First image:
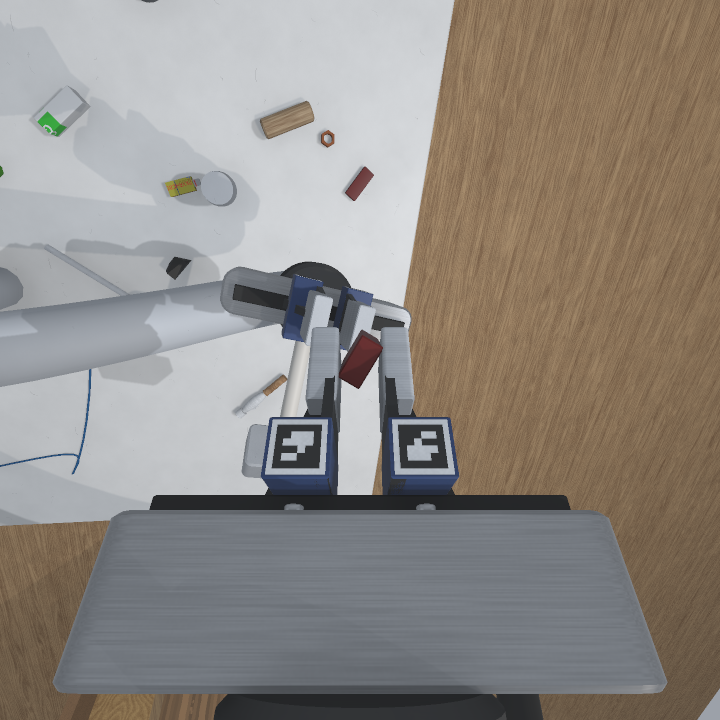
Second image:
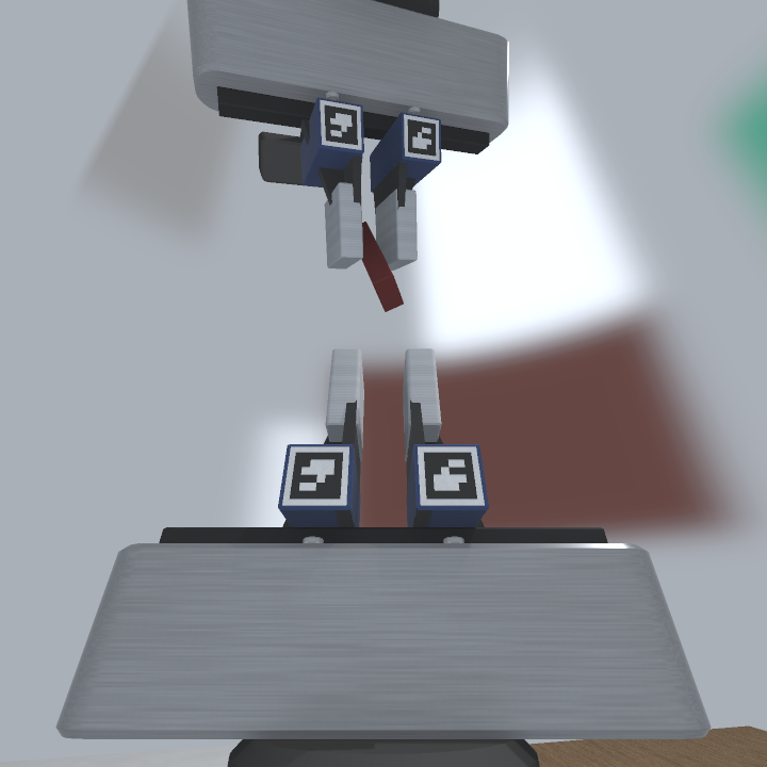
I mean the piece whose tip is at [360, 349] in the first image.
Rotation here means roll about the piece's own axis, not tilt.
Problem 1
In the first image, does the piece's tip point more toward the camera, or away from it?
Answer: away
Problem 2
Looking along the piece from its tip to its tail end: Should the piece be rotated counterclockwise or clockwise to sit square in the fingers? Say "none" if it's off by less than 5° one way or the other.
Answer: clockwise
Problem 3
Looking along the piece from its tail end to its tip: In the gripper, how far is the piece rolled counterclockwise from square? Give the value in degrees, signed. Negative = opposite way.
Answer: -31
